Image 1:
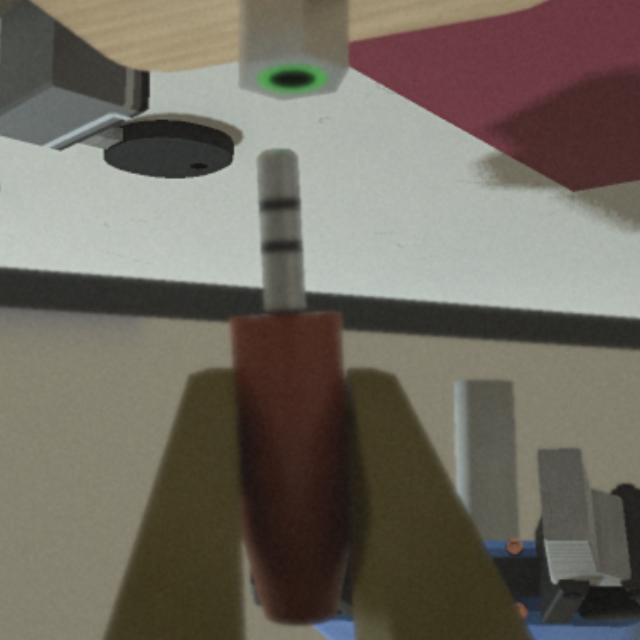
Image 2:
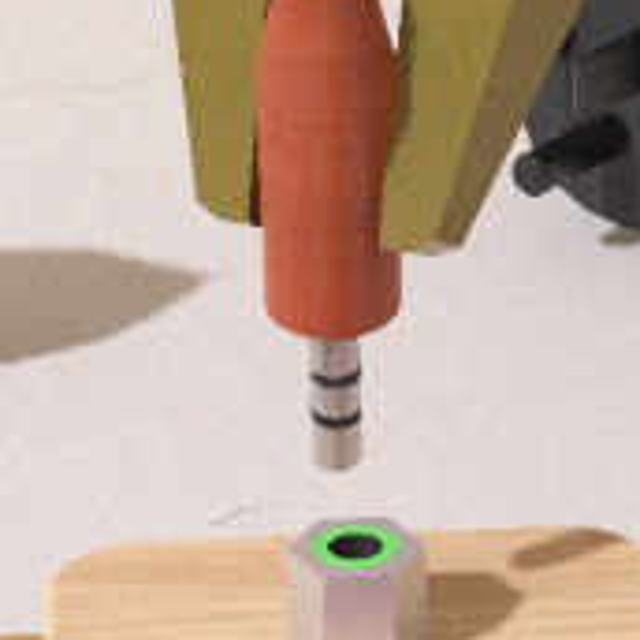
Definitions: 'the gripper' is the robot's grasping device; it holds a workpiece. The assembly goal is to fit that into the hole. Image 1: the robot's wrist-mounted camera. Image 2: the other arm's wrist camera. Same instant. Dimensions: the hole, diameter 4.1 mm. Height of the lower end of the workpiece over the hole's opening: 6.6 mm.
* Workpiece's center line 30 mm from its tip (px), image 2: [327, 102]
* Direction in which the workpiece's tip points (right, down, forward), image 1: [-0.05, -1.00, -0.01]
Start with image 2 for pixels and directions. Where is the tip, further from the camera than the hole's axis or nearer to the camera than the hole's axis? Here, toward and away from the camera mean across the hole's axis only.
Further
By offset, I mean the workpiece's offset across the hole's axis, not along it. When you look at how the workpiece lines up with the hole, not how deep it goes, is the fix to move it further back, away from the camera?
No
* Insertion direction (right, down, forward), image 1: [0.02, -0.99, 0.16]
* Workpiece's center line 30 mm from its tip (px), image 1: [294, 501]
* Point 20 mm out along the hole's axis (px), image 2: [350, 292]
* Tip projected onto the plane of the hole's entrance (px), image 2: [339, 543]
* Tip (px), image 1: [277, 151]
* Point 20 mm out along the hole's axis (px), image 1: [291, 306]
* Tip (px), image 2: [337, 461]
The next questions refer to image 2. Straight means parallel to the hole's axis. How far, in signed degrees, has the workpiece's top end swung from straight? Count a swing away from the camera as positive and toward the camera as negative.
-10°
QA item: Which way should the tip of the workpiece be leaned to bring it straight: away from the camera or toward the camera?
The tip should be leaned 10° toward the camera.
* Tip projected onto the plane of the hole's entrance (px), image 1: [277, 78]
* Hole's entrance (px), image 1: [292, 78]
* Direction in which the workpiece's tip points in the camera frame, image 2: [0.02, 0.80, 0.60]
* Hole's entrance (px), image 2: [355, 546]
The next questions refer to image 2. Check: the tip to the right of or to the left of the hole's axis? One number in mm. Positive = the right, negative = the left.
-1.1
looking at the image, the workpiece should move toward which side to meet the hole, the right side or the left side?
the right side
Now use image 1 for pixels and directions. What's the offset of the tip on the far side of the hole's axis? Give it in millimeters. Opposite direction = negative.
-0.2
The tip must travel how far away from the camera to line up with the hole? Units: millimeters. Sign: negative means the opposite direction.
+0.2
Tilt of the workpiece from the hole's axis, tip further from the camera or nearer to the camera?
Nearer
